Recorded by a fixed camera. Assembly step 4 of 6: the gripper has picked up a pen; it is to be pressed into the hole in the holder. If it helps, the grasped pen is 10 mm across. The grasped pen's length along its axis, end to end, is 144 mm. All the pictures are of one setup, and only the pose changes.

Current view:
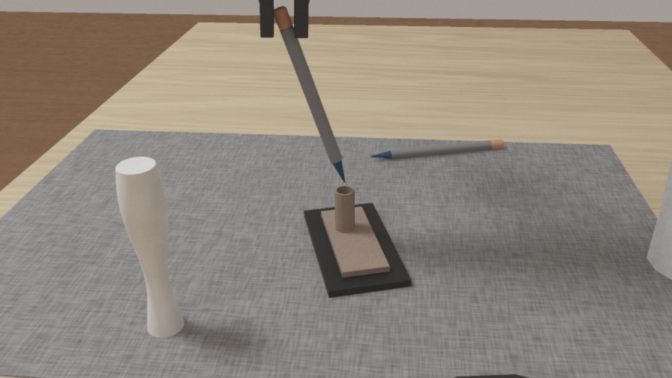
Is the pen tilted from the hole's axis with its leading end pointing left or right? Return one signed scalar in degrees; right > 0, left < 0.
18
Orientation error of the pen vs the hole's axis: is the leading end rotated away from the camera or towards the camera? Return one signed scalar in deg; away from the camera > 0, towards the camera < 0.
1
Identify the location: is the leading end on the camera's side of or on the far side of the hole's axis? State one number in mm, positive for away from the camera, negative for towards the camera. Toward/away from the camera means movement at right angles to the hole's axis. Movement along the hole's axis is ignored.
0.1
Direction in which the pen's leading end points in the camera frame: [0.32, 0.82, 0.47]

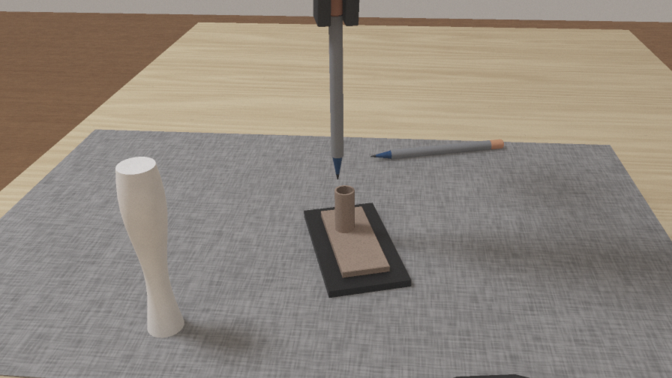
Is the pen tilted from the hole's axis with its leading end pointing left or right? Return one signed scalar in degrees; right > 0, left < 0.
0
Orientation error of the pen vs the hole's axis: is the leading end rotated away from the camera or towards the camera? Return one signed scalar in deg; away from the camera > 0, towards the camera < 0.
0
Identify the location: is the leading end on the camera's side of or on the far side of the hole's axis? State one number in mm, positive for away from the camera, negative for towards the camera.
2.4
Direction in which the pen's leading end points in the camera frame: [0.01, 0.87, 0.49]

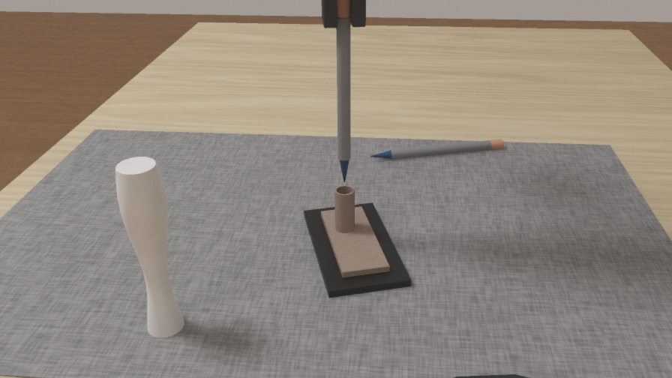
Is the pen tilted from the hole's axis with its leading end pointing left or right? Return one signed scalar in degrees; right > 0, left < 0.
0
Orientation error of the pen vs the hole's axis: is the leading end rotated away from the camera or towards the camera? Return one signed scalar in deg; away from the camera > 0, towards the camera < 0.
0
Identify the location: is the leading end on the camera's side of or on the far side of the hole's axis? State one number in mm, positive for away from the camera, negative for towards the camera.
0.0
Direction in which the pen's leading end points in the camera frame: [0.01, 0.87, 0.49]

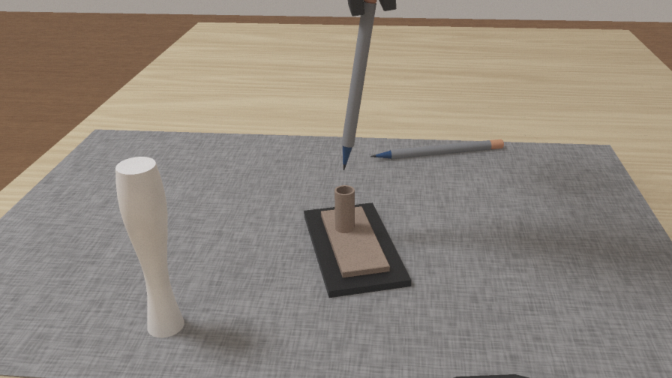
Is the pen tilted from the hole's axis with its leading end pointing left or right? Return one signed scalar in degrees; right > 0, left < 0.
-9
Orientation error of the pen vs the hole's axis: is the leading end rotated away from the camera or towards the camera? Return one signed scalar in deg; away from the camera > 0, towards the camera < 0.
-5
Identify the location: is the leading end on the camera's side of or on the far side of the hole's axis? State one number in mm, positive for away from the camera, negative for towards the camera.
5.1
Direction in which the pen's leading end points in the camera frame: [-0.14, 0.91, 0.40]

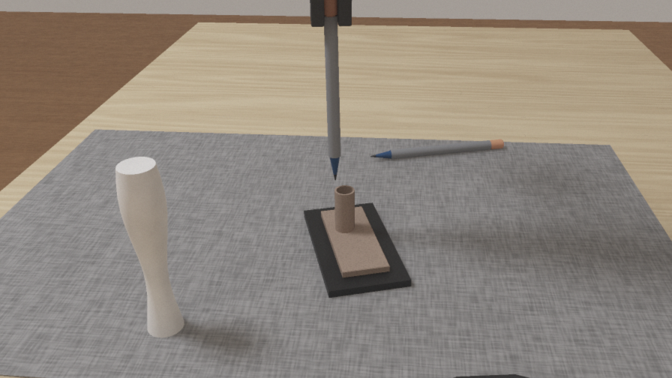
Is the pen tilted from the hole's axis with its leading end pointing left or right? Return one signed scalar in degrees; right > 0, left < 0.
1
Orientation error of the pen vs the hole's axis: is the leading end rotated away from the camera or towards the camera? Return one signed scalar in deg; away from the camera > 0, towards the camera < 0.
-3
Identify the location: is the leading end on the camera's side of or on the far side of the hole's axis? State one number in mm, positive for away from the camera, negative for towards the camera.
7.1
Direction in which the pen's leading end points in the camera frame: [0.03, 0.89, 0.45]

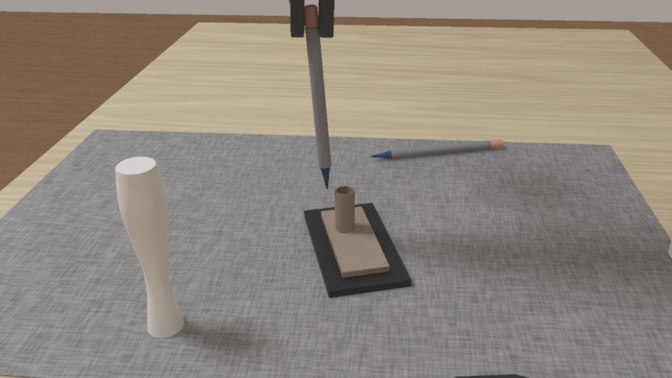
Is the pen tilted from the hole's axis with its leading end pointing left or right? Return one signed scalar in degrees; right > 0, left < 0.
4
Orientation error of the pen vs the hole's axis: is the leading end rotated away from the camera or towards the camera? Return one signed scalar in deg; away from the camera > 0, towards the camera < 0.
0
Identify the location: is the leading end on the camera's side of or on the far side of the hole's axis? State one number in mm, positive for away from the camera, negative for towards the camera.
-0.5
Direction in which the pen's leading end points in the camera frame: [0.08, 0.87, 0.49]

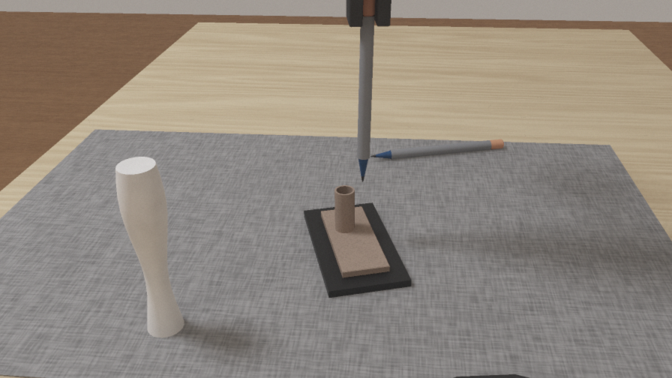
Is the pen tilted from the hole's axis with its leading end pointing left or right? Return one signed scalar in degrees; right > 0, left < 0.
-1
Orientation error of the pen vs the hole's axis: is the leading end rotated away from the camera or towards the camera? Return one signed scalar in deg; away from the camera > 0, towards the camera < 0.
-3
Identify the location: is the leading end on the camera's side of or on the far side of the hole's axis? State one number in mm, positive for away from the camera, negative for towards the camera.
1.3
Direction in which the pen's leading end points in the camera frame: [-0.01, 0.89, 0.45]

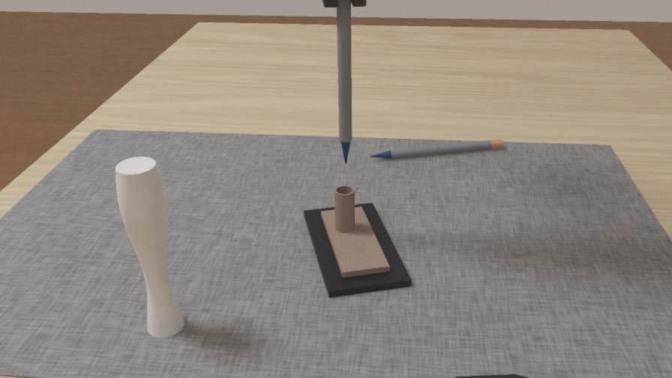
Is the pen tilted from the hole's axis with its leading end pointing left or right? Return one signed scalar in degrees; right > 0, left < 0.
0
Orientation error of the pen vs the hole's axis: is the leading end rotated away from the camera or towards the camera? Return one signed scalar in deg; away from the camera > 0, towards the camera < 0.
2
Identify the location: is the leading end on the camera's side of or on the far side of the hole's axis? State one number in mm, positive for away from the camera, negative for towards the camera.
5.9
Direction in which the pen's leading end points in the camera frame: [0.02, 0.86, 0.52]
